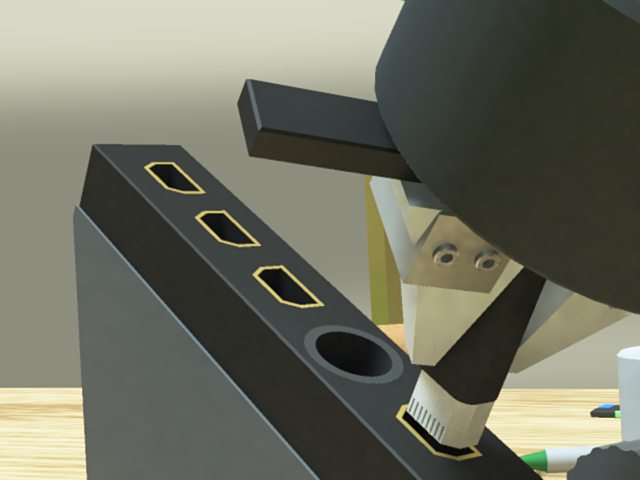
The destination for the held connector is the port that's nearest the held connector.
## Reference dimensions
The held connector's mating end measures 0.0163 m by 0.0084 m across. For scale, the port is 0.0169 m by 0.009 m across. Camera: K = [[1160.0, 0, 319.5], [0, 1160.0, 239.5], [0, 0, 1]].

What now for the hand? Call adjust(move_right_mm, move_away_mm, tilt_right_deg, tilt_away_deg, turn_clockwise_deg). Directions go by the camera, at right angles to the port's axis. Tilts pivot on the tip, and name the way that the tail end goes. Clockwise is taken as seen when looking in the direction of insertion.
adjust(-0.2, 0.1, 0, 0, 0)
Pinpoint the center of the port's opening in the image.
(434, 431)
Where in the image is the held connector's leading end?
(437, 425)
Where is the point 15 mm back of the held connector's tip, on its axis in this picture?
(460, 365)
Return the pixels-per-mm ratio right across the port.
4.8
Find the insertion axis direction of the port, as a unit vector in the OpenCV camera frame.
[-0.27, 0.87, 0.41]
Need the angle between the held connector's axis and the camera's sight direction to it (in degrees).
59
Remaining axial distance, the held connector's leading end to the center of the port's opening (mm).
1.8 mm
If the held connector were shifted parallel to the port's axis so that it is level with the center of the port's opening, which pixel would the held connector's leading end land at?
(434, 432)
